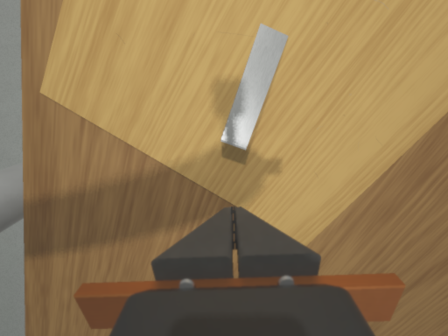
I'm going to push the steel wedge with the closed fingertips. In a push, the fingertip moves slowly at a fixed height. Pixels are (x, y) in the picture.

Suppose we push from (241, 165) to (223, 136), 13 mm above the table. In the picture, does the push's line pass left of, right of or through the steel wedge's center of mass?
Left of it

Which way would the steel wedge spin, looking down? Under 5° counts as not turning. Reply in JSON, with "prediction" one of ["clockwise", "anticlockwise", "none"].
{"prediction": "clockwise"}
